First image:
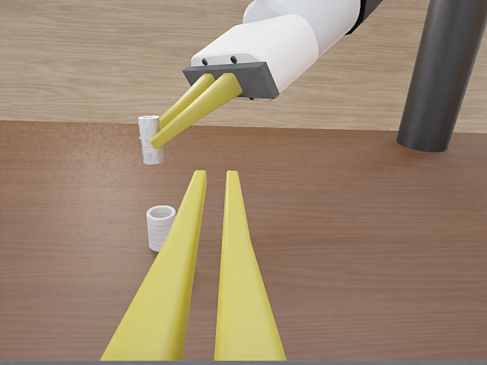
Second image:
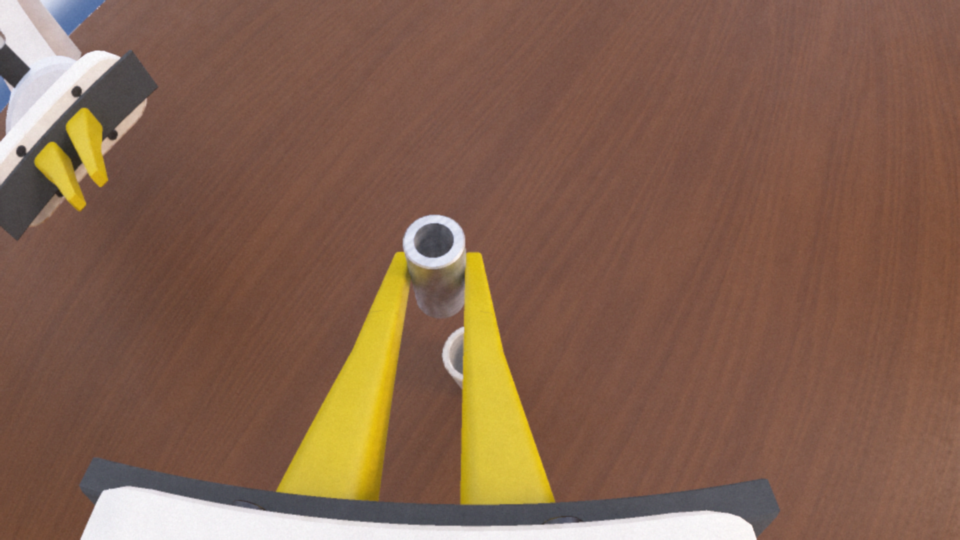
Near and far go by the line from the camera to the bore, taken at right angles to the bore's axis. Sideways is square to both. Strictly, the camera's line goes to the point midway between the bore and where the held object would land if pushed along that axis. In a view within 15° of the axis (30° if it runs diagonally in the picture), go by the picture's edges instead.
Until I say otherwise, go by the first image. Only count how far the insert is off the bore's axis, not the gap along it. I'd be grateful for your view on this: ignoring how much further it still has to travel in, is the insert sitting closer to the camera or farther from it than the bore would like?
closer
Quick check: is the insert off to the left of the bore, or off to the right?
It's off to the left.
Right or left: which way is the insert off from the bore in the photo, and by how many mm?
Left, 2.5 mm
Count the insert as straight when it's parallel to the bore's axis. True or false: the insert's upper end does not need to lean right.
false
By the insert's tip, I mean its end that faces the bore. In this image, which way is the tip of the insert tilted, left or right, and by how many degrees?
Right, 3 degrees
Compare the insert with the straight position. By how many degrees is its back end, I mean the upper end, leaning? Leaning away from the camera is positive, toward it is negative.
+8°
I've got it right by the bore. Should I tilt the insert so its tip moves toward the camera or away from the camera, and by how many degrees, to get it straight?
Tip away from the camera, 8°
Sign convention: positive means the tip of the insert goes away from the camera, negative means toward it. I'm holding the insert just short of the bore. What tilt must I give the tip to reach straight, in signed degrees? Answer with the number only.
8
